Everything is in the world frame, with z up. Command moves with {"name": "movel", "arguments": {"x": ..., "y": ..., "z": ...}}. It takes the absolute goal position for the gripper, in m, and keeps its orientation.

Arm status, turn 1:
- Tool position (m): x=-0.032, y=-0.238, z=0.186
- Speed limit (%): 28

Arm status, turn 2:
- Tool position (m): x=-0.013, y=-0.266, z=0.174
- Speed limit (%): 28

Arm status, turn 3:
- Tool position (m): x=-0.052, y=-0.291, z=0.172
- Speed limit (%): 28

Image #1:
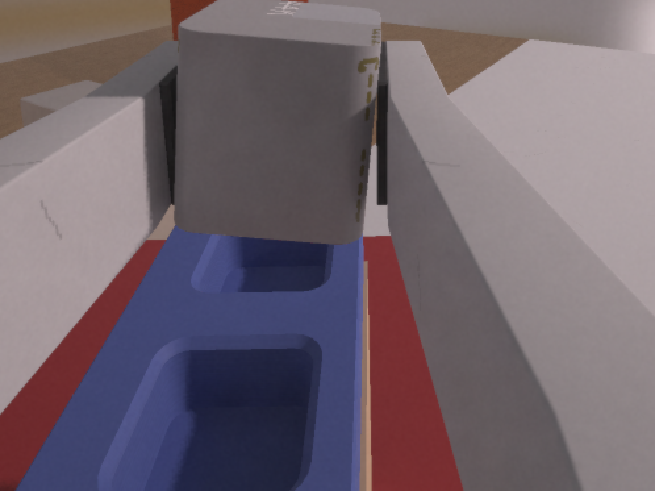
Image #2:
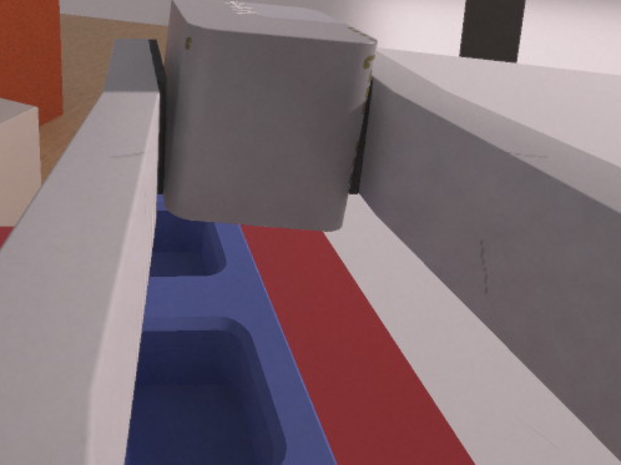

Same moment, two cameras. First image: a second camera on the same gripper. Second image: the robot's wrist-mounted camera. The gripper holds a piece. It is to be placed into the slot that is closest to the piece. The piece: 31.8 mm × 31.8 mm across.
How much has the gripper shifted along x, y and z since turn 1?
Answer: x=-0.020, y=-0.053, z=-0.014
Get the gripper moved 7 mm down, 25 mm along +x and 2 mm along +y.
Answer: {"name": "movel", "arguments": {"x": -0.027, "y": -0.289, "z": 0.165}}
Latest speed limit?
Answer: 28%
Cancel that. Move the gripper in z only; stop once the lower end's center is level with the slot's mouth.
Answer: {"name": "movel", "arguments": {"x": -0.052, "y": -0.291, "z": 0.130}}
